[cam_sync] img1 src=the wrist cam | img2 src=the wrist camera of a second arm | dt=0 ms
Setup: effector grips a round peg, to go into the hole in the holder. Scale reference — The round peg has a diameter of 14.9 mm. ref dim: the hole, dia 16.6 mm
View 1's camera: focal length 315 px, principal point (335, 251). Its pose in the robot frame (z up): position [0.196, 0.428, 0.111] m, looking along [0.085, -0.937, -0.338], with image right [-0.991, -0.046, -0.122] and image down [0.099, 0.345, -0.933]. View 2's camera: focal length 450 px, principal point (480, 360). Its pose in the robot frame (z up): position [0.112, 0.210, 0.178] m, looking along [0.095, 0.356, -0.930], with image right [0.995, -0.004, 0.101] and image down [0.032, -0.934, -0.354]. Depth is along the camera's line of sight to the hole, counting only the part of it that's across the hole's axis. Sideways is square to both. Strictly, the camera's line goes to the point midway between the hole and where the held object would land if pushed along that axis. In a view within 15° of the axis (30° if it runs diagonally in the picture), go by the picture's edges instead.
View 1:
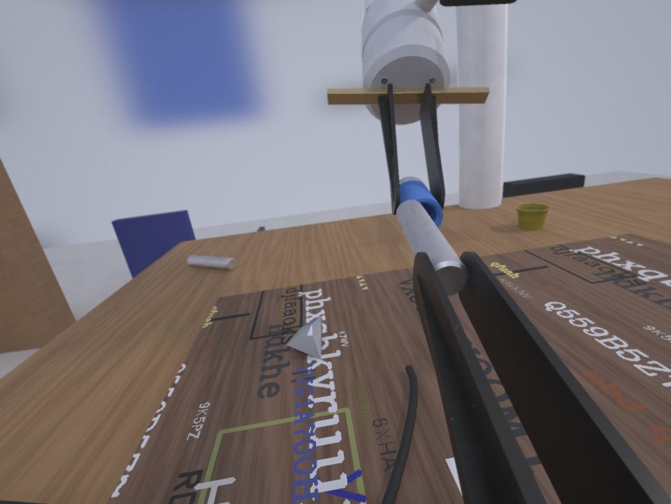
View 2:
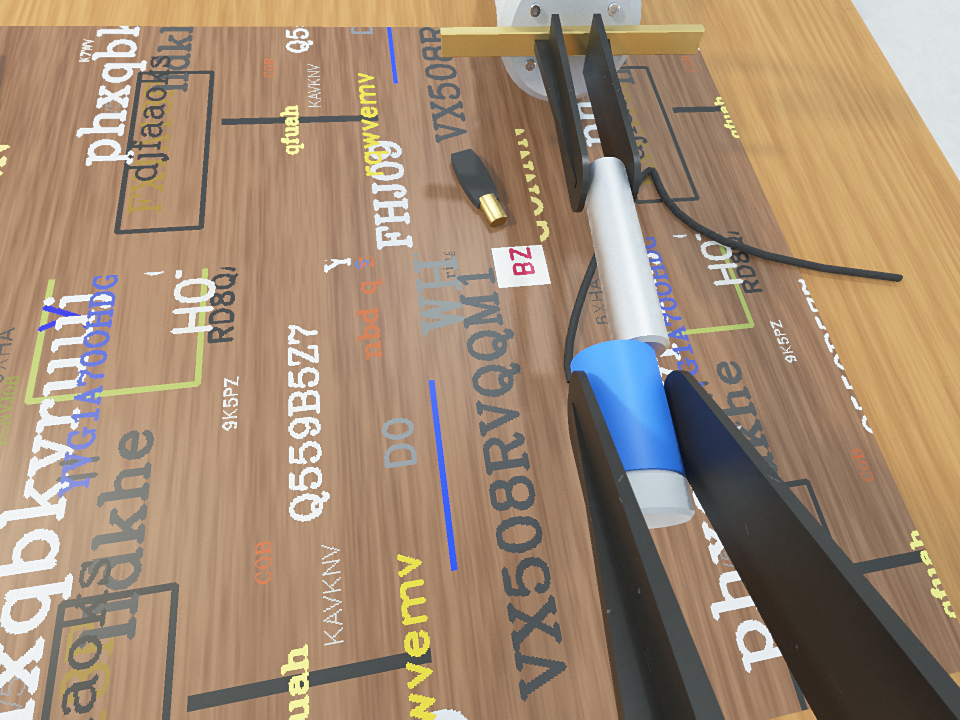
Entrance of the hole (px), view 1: (422, 218)
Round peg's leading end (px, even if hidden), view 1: (409, 212)
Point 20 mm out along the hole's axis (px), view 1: (430, 233)
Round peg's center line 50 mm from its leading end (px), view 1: (432, 253)
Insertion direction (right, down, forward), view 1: [0.03, -0.49, 0.87]
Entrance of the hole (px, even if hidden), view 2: (612, 361)
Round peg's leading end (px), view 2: (642, 352)
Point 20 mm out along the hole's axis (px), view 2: (601, 304)
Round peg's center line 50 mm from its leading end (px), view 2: (612, 218)
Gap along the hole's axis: 0.4 mm
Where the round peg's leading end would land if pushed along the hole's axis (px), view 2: (642, 354)
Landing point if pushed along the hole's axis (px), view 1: (409, 211)

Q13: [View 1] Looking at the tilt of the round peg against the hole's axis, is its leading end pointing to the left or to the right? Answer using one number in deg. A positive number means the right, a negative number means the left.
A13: -1

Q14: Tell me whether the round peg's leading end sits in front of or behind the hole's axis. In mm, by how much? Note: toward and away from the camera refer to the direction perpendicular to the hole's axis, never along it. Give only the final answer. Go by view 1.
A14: In front, 7.0 mm

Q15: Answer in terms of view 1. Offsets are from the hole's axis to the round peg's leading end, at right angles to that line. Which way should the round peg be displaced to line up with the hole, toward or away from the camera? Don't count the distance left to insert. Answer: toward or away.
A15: away

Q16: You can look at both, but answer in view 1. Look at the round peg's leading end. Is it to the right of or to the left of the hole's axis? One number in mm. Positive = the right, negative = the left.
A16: -4.5

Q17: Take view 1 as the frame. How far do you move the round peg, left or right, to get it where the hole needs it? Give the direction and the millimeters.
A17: 4.5 mm right

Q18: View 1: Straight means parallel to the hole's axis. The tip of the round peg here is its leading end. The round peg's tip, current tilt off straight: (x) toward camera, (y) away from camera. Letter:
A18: y

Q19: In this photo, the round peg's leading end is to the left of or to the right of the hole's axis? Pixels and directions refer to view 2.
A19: Right
